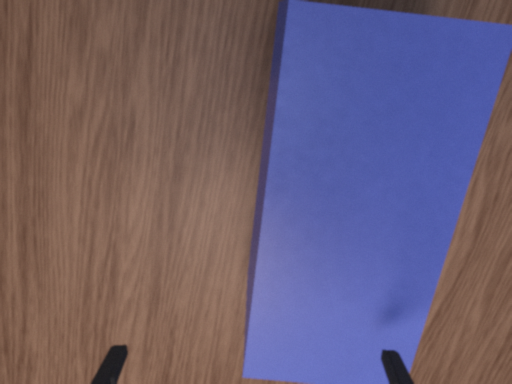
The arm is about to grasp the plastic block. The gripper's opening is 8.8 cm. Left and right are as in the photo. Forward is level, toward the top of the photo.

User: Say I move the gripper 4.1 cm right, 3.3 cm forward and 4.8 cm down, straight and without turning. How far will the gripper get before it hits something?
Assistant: About 1.8 cm

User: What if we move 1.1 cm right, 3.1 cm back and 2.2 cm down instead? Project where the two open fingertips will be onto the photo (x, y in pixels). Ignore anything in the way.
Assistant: (177, 370) and (386, 374)

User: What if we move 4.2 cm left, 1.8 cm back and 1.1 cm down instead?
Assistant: (32, 363) and (259, 367)

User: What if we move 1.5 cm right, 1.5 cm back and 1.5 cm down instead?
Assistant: (180, 351) and (404, 355)

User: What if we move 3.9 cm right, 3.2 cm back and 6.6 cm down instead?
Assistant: (246, 305) and (418, 308)
